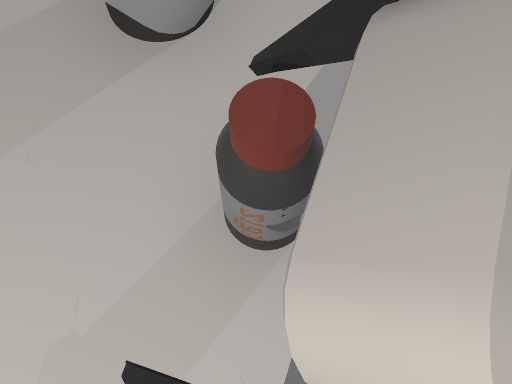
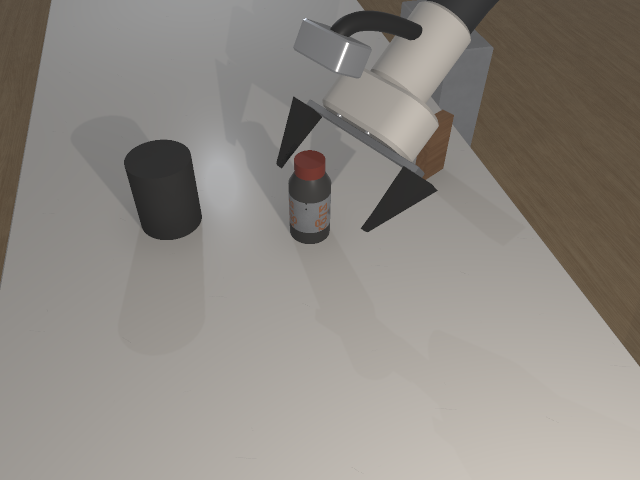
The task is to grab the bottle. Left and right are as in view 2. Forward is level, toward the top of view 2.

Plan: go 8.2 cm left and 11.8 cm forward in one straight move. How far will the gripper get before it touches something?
About 7.0 cm
